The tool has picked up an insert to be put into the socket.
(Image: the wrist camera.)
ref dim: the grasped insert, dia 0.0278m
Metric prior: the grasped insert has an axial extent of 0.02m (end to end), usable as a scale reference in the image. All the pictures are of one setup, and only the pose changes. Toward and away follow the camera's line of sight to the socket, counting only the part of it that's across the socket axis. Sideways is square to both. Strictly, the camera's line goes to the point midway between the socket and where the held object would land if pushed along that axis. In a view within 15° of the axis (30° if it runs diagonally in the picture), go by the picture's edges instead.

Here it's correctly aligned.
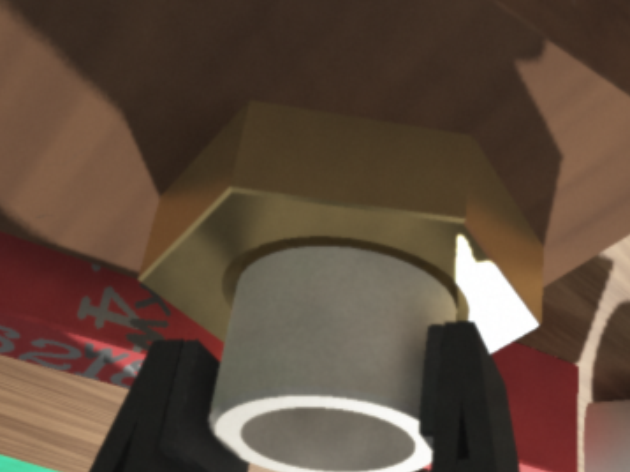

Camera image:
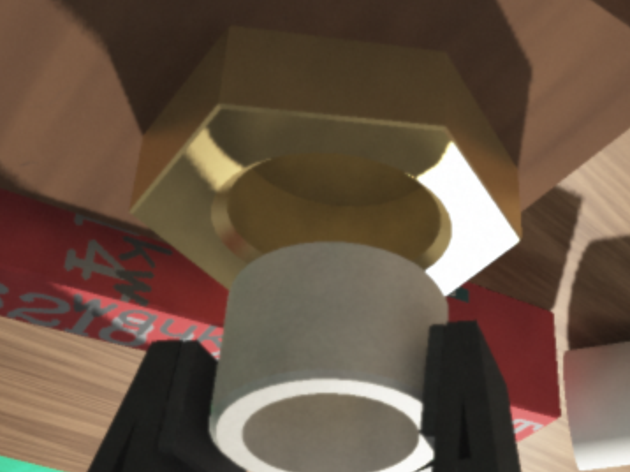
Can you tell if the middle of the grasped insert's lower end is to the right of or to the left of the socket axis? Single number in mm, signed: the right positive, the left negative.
1.2

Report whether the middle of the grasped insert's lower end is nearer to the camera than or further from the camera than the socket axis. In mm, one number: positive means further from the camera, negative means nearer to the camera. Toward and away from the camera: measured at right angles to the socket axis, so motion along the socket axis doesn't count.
1.6

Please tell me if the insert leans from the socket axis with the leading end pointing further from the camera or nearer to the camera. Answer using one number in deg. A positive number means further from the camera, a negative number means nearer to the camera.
6

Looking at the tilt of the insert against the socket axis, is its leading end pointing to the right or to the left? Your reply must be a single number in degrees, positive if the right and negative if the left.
1
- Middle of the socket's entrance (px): [336, 228]
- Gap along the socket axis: 12.3 mm

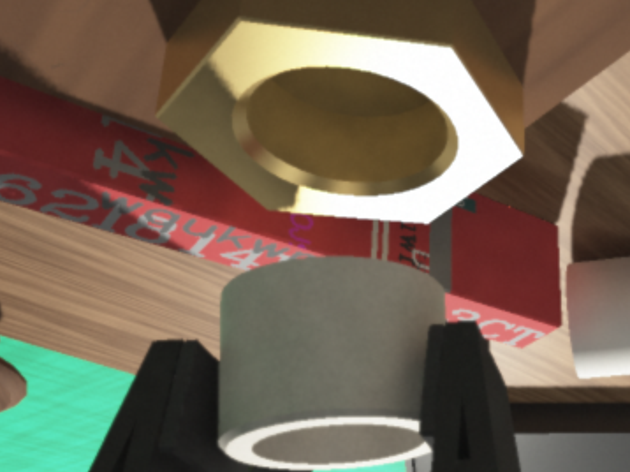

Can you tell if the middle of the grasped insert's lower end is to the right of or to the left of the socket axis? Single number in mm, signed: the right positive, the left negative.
-0.3

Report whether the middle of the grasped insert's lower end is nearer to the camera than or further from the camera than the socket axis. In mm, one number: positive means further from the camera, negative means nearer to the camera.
-3.1

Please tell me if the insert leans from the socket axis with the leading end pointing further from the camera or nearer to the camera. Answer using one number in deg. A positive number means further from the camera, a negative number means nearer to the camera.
-4

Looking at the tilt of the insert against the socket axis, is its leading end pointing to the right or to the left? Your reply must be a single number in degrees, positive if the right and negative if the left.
-5
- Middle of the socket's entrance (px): [349, 138]
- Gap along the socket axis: 28.1 mm

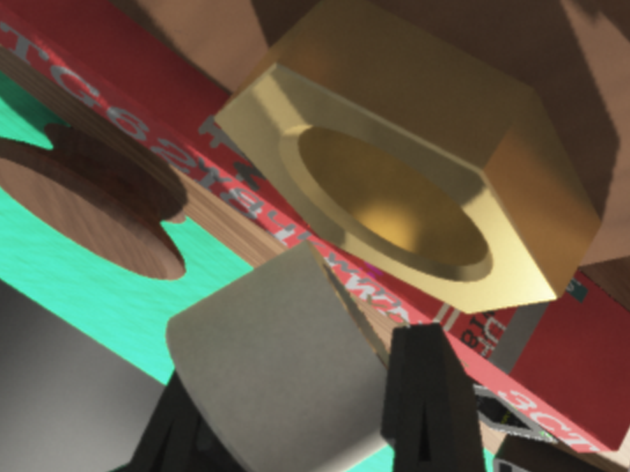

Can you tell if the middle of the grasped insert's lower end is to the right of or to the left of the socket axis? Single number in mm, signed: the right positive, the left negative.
6.4

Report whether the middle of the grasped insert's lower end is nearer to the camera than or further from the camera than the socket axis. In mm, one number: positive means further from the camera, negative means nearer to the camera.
2.1

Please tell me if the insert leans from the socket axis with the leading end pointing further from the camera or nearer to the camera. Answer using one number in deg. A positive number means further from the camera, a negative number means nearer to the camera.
-20

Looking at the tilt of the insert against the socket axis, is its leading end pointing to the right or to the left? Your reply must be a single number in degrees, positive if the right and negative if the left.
25
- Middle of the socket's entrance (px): [387, 210]
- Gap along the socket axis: 14.8 mm

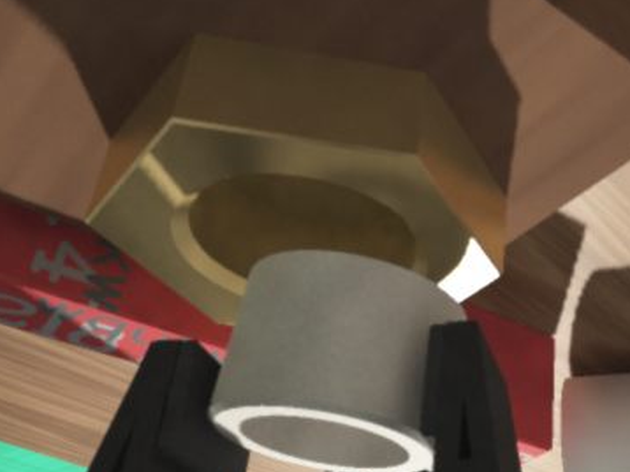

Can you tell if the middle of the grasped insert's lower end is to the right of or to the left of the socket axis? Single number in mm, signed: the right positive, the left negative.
7.9

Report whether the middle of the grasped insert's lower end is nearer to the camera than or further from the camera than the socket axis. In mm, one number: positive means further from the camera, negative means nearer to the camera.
2.5

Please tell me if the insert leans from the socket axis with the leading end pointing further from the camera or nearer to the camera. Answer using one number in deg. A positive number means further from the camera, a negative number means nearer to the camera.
-8

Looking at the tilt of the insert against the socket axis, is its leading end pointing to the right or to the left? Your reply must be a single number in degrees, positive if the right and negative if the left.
5
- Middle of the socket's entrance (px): [304, 251]
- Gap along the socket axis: 4.9 mm

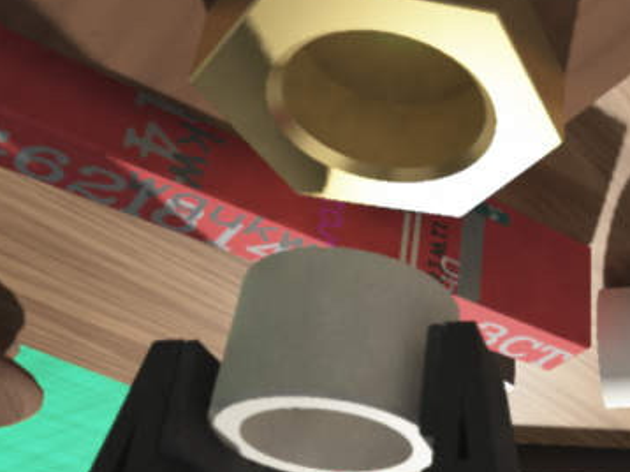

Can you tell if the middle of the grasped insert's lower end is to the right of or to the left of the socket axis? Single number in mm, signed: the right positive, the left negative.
-0.6

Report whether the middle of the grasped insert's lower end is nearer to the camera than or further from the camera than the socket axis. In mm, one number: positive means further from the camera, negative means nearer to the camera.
6.5

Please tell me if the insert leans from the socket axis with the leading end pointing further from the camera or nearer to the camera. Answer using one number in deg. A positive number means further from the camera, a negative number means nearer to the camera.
-1

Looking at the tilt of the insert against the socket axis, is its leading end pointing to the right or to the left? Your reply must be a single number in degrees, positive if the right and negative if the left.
2
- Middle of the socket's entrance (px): [385, 114]
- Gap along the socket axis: 28.0 mm

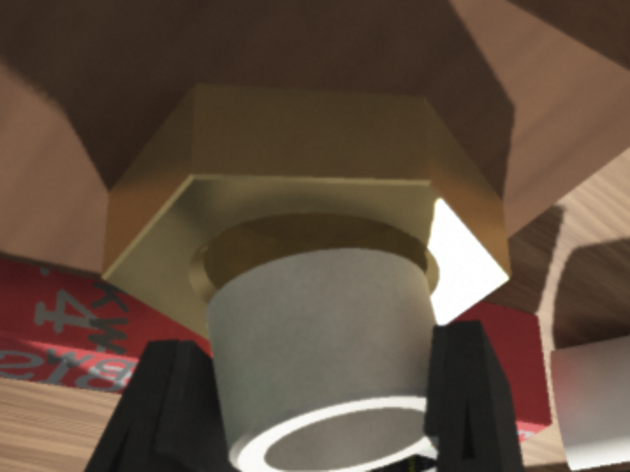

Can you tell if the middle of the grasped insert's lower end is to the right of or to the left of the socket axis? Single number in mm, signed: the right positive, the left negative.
0.1

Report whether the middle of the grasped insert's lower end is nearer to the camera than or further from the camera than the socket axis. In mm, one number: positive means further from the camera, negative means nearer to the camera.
0.0

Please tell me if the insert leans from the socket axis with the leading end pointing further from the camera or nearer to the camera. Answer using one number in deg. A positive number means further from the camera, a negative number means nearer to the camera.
-1

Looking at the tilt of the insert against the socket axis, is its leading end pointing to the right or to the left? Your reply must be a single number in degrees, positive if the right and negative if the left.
-9
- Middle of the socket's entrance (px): [320, 279]
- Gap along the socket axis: 3.8 mm

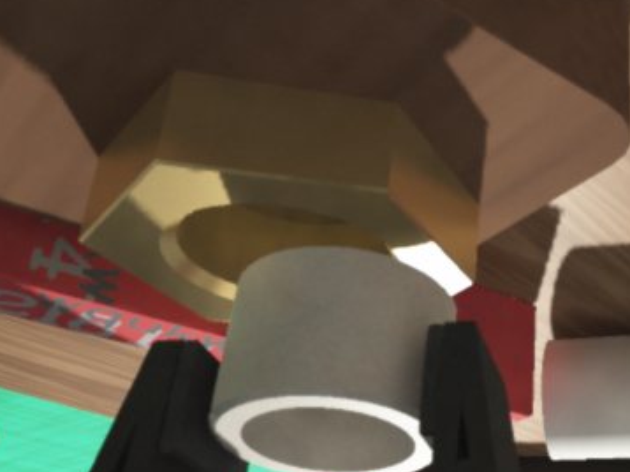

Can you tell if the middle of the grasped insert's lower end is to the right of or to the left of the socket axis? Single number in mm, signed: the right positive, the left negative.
8.7

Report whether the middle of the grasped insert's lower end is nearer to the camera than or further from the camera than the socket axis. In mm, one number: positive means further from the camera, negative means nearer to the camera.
-5.5

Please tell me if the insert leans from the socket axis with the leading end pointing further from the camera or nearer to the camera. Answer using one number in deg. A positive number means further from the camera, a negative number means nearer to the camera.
5

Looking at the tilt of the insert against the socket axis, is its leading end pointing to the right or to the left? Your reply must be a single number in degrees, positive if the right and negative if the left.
1
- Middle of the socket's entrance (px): [286, 264]
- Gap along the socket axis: 7.6 mm
